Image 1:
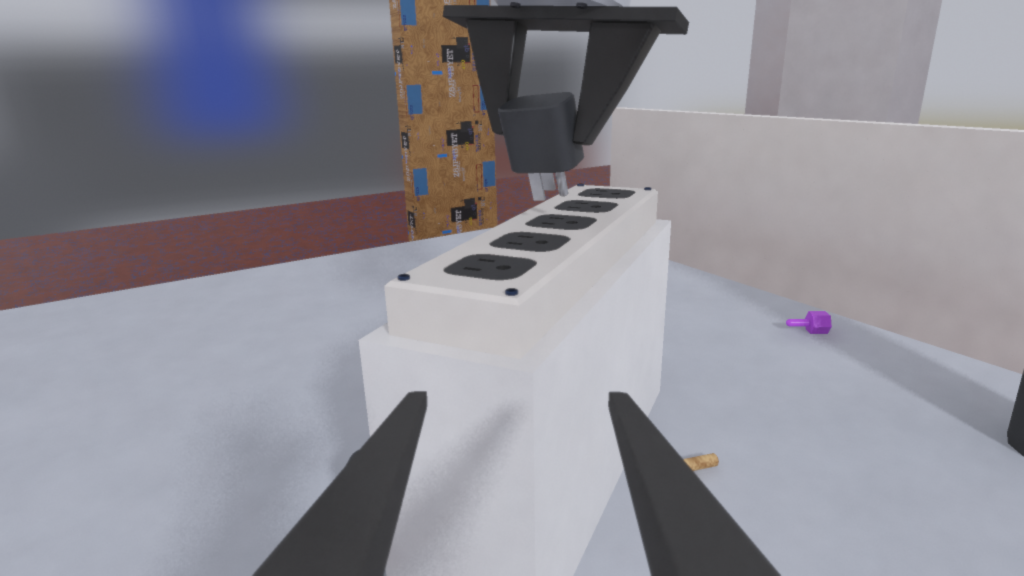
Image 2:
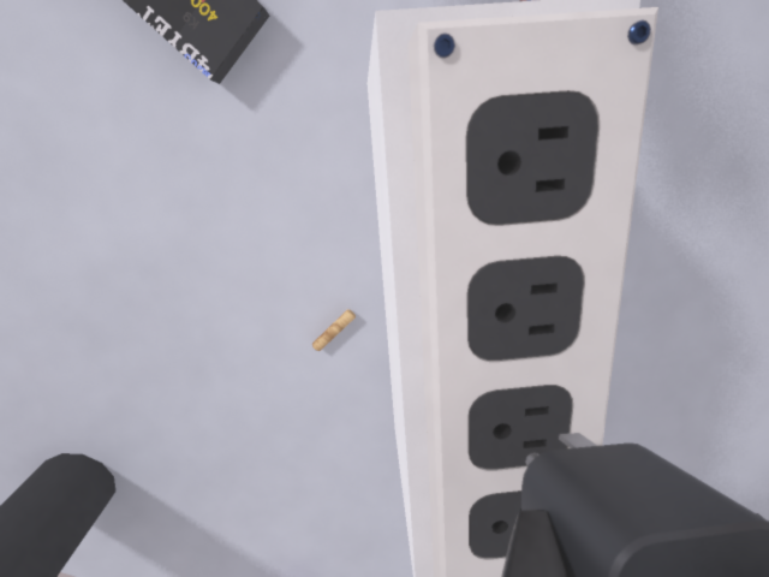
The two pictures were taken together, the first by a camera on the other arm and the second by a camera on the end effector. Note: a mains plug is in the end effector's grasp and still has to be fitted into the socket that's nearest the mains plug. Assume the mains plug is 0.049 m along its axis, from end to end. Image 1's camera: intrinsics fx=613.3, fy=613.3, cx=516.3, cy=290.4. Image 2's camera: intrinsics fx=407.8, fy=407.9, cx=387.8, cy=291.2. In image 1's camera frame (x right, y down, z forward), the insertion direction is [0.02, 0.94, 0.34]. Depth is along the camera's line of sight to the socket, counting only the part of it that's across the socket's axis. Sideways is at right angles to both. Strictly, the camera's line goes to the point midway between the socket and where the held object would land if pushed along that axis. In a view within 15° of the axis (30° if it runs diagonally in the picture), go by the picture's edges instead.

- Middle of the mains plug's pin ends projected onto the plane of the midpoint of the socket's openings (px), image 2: [532, 427]
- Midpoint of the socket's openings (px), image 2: [520, 429]
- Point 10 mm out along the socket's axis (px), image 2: [532, 451]
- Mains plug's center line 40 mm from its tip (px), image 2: [662, 557]
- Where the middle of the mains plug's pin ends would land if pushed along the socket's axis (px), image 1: [553, 221]
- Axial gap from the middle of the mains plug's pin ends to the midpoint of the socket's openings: 0.0138 m
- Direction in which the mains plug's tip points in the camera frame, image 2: [-0.14, -0.08, 0.99]
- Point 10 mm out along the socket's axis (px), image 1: [561, 202]
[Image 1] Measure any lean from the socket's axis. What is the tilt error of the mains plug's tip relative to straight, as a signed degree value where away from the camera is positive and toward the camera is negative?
+11°
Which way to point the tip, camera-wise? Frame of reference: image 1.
Toward the camera.
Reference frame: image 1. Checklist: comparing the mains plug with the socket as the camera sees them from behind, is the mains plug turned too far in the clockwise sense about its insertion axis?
Yes
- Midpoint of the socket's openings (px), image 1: [561, 221]
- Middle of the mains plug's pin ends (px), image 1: [553, 195]
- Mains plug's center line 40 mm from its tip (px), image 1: [539, 119]
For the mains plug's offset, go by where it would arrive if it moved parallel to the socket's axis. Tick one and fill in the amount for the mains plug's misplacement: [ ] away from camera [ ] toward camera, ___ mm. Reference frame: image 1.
Away from camera, 1.2 mm
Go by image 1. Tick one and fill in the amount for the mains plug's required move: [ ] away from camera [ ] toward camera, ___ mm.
Toward camera, 1.2 mm
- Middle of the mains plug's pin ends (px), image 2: [551, 457]
